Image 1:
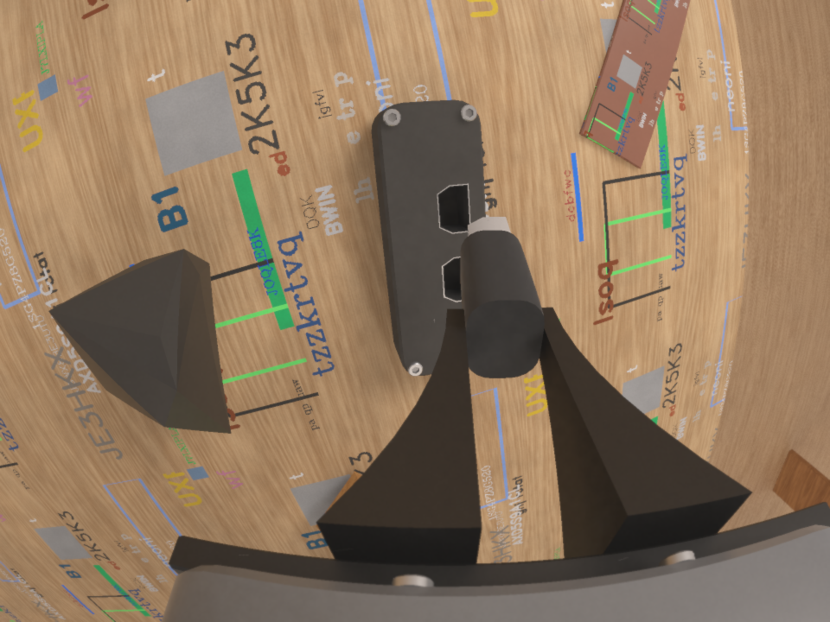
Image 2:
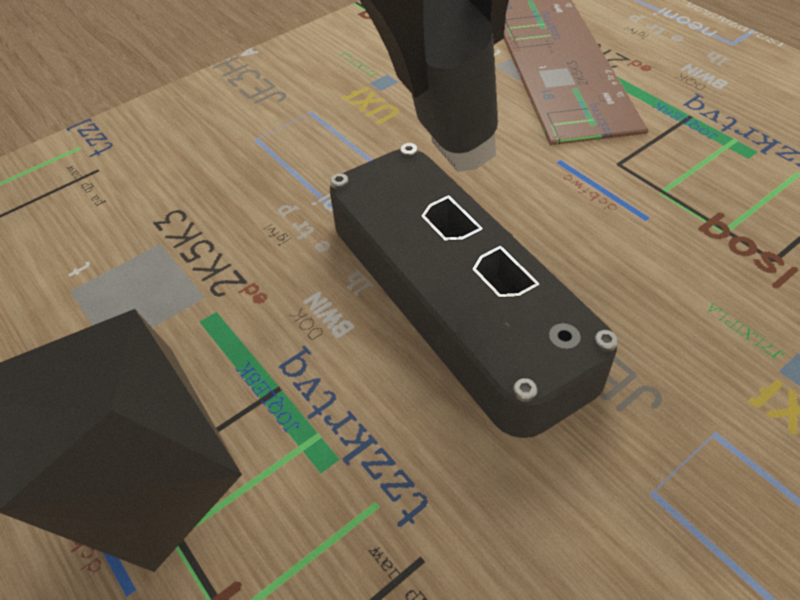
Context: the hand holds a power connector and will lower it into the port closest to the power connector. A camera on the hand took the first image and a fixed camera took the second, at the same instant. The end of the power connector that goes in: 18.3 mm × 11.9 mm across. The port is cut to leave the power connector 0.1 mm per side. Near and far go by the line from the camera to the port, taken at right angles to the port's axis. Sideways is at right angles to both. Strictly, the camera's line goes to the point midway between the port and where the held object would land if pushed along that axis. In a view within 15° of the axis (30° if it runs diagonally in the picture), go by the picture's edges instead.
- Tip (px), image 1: (486, 242)
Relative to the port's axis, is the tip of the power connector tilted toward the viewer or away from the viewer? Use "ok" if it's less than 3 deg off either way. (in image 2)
Away
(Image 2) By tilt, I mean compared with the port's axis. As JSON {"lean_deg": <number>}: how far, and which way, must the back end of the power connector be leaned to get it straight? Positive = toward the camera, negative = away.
{"lean_deg": -19.4}
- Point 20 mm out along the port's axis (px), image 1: (471, 218)
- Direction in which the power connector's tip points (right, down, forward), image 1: [0.05, -0.57, 0.82]
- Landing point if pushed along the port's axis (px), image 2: (458, 229)
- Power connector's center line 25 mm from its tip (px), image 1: (494, 283)
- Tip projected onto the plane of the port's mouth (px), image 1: (454, 223)
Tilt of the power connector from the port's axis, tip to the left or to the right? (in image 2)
Right
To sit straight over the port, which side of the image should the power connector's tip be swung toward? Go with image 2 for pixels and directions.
Left
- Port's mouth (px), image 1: (454, 209)
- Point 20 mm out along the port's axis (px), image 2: (450, 174)
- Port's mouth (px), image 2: (449, 219)
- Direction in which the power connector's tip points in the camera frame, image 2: [0.16, 0.35, 0.92]
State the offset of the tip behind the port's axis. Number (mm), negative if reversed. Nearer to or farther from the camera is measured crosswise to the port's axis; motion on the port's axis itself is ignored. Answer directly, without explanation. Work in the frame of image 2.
-5
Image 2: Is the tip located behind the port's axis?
No
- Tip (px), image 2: (461, 146)
